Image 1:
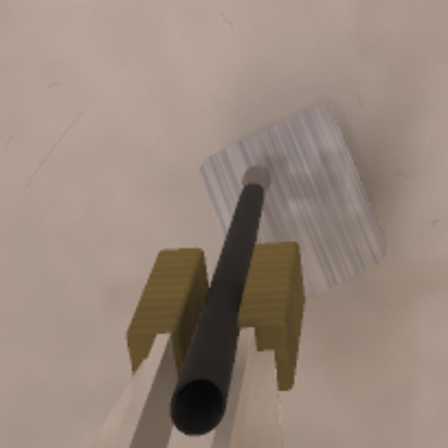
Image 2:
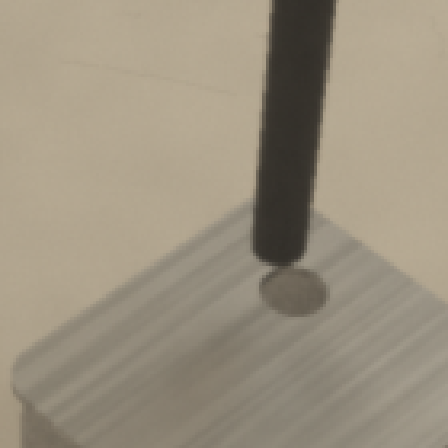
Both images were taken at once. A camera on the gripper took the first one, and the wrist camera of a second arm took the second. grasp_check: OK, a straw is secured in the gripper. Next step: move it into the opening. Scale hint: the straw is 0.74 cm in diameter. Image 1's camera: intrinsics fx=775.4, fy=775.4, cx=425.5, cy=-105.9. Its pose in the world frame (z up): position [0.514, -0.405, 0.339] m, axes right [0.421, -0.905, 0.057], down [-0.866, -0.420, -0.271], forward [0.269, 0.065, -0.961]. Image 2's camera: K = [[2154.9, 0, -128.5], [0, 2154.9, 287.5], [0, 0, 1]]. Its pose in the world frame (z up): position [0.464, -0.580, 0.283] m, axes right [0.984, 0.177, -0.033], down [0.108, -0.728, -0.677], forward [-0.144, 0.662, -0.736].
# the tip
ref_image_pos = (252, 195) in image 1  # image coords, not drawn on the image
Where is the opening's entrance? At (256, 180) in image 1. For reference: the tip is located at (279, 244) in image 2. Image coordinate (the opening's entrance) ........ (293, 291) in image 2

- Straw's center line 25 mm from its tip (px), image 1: (248, 212)
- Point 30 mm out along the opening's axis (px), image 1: (241, 188)
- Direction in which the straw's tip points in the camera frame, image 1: [-0.17, 0.18, 0.97]
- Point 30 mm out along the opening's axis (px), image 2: (320, 128)
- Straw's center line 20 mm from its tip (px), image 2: (288, 148)
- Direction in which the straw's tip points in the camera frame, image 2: [0.09, 0.57, 0.81]
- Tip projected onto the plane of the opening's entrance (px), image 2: (270, 299)
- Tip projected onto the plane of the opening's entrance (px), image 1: (257, 191)

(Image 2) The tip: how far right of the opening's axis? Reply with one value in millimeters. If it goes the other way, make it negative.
-3

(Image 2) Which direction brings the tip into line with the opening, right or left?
Right

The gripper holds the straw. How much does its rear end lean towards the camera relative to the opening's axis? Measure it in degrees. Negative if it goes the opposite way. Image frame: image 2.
8.1

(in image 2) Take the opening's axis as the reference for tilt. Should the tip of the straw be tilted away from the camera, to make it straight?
No

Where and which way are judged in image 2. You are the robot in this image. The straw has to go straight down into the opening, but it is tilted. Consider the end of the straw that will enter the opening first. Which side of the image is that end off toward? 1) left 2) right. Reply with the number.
2

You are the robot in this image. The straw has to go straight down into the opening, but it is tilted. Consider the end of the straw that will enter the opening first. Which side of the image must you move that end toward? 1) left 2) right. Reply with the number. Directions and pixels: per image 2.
1

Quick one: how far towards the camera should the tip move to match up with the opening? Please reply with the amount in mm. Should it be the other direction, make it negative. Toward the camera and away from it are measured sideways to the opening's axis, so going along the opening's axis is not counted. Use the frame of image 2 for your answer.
-2
